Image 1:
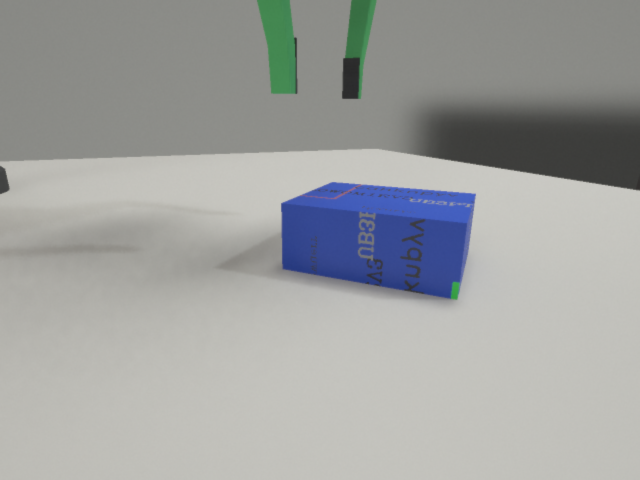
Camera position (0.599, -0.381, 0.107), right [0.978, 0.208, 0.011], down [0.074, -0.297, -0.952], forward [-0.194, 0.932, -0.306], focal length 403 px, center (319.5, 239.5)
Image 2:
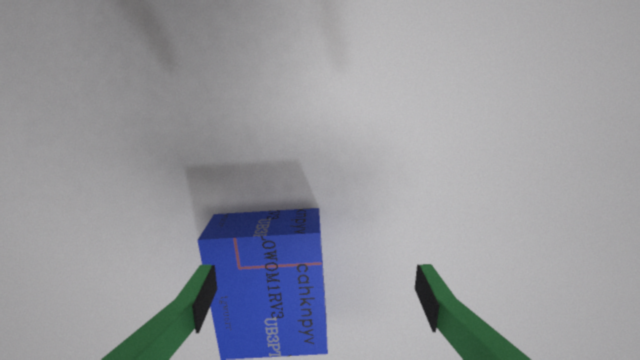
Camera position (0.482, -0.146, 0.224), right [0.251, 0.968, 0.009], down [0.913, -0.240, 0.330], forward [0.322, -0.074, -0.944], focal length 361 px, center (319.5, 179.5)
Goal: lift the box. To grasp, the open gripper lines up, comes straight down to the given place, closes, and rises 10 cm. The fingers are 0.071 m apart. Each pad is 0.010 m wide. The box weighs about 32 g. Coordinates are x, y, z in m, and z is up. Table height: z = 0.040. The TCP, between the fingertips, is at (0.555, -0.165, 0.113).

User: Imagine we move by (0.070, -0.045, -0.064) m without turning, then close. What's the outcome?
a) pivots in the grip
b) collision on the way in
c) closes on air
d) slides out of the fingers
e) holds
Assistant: e

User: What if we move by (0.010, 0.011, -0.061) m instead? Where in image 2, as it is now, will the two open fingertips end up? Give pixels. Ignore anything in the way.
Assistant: (274, 220) and (409, 220)

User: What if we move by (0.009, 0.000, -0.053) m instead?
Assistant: (249, 229) and (391, 229)

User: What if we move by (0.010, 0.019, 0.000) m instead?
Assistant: (274, 288) and (470, 288)

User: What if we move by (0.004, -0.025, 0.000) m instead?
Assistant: (156, 302) and (350, 301)
